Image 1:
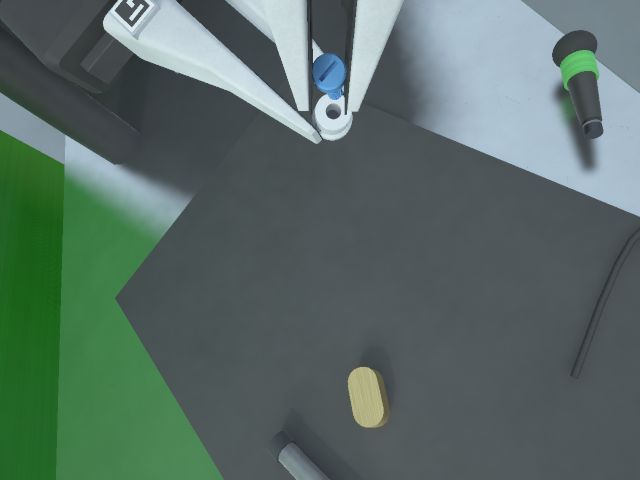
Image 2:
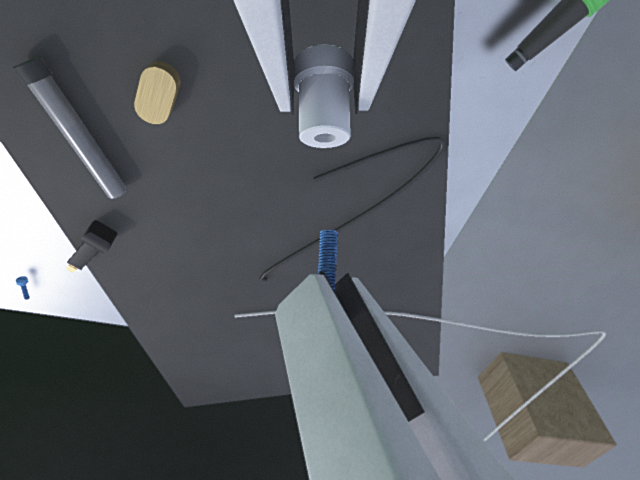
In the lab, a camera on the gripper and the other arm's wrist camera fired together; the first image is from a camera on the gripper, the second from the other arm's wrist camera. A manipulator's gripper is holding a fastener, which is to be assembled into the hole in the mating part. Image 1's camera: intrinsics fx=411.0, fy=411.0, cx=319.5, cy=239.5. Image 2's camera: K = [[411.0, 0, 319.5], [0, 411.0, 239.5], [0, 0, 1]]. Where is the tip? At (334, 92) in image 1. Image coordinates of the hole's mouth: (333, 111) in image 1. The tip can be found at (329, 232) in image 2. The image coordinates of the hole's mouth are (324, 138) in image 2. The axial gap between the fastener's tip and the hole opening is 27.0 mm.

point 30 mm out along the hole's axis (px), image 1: (336, 94)
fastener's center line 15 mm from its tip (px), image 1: (331, 80)
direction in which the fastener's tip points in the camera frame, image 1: [0.11, -0.12, 0.99]
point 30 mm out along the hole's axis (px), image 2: (326, 243)
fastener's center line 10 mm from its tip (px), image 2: (327, 269)
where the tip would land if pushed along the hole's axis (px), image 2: (327, 136)
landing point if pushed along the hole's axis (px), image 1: (332, 108)
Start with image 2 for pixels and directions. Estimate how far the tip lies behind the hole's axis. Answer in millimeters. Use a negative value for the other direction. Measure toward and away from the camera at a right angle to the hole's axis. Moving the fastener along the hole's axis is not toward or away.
-1
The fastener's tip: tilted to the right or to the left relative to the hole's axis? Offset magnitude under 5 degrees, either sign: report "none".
none
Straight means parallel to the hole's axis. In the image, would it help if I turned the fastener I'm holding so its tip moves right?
No
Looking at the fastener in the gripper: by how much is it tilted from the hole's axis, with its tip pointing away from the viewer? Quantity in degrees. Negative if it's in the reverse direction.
5
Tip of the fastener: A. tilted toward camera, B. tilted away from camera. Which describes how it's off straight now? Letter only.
B
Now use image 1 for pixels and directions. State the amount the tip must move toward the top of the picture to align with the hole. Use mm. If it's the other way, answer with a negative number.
-1
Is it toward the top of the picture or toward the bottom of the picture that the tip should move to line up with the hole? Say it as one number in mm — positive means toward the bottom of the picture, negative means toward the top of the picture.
1
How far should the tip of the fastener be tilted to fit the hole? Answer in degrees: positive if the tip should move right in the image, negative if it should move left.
-6°
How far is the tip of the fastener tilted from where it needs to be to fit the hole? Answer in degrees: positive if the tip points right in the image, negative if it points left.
+6°
